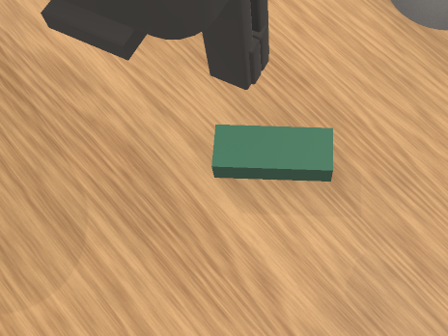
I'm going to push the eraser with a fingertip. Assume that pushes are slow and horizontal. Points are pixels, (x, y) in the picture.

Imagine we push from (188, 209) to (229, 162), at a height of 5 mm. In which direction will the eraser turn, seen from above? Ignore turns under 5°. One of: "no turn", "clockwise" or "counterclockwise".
clockwise
